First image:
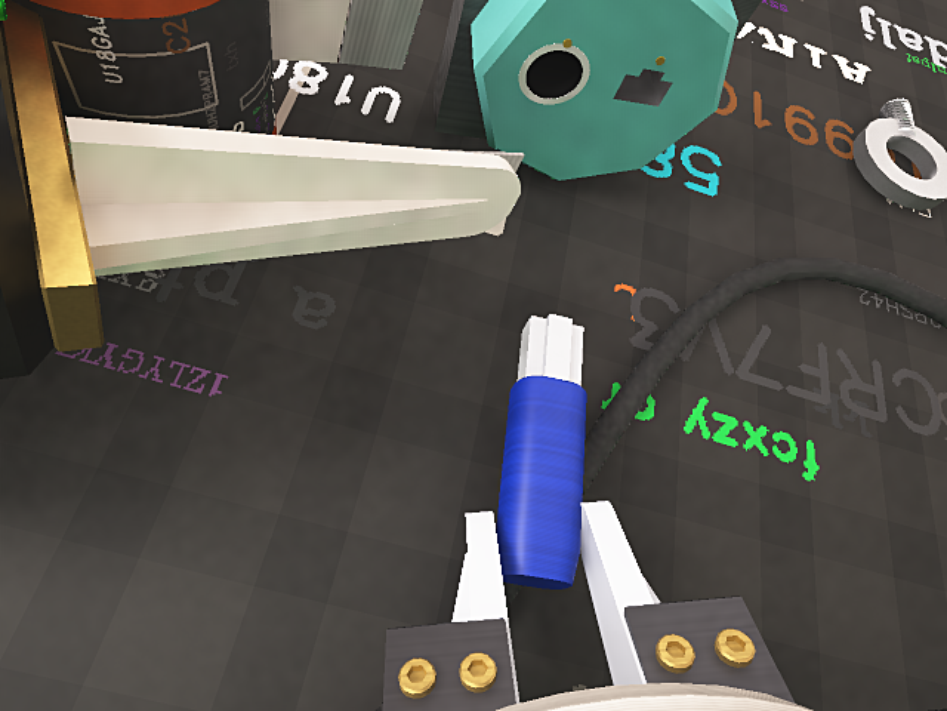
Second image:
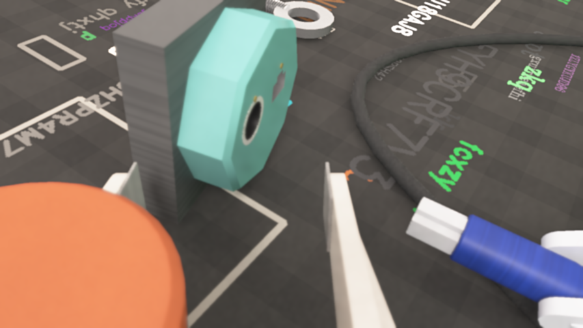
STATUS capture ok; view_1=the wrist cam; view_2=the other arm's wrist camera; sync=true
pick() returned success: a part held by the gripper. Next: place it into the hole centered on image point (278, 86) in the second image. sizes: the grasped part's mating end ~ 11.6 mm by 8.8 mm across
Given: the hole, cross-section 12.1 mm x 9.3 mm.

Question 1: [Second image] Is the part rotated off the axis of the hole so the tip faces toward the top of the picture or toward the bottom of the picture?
up
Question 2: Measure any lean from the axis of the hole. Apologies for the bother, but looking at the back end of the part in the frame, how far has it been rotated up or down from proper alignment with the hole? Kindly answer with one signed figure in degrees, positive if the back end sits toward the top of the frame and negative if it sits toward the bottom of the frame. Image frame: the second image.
-6°
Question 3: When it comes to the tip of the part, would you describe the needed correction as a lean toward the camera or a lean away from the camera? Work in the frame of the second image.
Toward
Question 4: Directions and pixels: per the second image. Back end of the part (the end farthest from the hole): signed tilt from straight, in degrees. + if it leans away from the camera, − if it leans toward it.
-7°
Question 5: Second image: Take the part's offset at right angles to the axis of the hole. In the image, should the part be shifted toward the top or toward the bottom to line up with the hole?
Toward the top
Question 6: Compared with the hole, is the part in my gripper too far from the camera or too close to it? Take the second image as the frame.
It's too close to the camera.
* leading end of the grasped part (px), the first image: (552, 328)
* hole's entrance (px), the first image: (642, 90)
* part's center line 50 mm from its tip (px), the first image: (535, 566)
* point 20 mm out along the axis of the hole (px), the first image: (656, 154)
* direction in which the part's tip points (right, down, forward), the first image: [0.12, -0.89, 0.45]
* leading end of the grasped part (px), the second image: (414, 214)
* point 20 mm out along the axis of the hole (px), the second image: (331, 102)
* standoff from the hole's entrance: 57.9 mm
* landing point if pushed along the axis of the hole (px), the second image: (250, 158)
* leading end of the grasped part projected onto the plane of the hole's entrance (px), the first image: (530, 128)
